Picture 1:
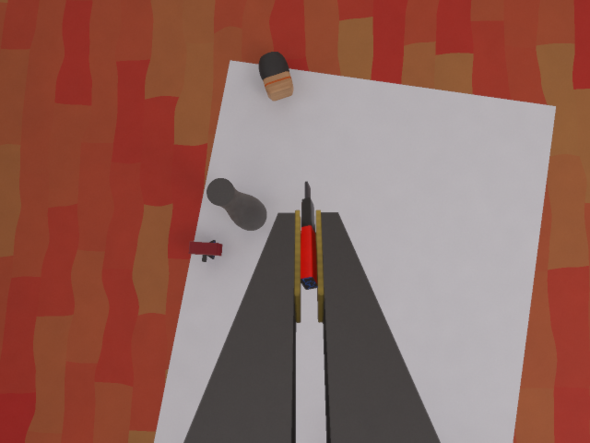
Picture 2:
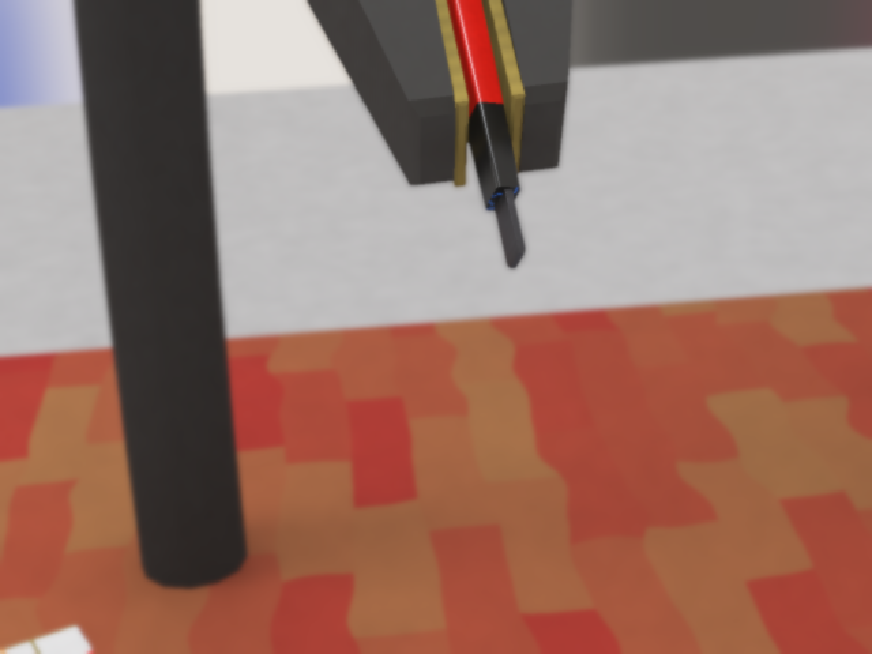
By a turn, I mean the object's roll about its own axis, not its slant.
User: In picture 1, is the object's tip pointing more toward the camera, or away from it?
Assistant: away
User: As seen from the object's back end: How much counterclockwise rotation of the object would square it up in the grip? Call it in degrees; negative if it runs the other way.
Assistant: -17.9
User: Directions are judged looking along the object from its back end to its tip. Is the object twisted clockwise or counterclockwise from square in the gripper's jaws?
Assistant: counterclockwise
